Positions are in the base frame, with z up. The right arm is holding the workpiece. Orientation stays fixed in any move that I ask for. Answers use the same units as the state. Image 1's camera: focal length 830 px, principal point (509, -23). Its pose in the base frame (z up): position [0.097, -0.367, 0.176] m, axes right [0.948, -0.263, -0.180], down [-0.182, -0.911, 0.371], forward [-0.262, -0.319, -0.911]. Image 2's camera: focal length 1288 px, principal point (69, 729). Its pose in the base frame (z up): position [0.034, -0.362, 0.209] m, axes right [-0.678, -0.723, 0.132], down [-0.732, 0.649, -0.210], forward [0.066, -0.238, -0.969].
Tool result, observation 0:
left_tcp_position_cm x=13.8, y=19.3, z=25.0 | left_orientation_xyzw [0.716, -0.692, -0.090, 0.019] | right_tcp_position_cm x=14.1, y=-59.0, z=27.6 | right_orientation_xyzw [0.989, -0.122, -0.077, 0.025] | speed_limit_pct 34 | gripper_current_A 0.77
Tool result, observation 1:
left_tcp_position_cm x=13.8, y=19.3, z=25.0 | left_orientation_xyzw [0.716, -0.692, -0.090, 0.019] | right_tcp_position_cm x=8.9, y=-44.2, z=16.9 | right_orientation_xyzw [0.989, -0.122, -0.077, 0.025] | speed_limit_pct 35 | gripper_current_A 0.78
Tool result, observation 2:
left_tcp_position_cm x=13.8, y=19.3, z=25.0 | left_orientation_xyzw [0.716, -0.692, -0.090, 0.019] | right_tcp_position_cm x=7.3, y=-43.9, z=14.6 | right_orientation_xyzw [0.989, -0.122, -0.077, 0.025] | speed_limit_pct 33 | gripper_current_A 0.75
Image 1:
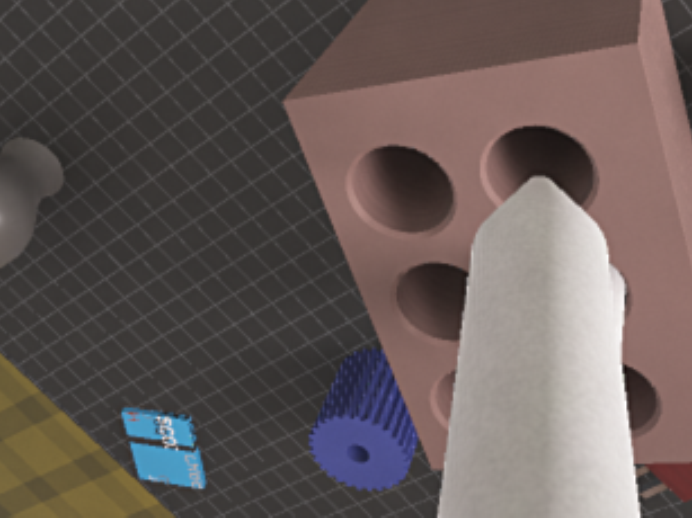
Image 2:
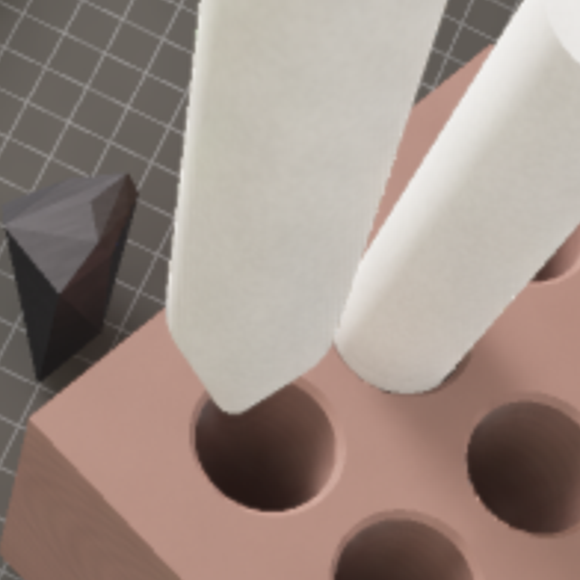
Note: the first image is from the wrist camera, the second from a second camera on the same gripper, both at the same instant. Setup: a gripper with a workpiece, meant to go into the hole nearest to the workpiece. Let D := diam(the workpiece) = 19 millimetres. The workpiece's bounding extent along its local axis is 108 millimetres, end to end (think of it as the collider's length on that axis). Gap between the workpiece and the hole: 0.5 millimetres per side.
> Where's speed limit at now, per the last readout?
33%
